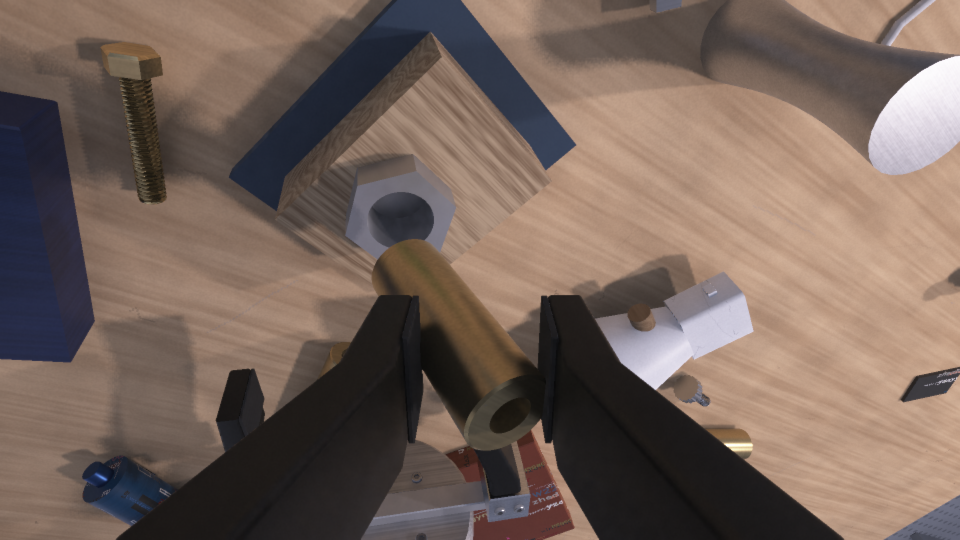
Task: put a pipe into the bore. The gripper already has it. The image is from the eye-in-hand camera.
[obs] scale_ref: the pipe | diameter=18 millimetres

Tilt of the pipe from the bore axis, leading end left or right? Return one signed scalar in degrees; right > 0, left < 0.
-18
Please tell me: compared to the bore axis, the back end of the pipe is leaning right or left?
Right
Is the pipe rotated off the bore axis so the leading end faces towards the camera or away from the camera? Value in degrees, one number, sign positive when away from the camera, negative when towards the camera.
+1
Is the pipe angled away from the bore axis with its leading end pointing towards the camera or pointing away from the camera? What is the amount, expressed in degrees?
1 degree away
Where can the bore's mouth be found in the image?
[401, 221]
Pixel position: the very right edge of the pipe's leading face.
[440, 260]
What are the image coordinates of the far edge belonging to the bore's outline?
[404, 248]
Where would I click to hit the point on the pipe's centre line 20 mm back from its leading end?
[441, 319]
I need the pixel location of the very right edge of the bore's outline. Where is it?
[434, 217]
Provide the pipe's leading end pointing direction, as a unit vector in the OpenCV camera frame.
[-0.47, -0.52, 0.71]
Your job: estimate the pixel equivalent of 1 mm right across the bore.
3.6
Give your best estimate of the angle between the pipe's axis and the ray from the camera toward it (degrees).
40
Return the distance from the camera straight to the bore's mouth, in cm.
14.9 cm
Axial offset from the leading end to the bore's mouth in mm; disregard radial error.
23 mm
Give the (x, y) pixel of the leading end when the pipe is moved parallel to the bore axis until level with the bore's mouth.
[401, 221]
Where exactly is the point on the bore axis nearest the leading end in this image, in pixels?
[407, 271]
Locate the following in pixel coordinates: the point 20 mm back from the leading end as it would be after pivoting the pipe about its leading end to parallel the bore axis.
[414, 327]
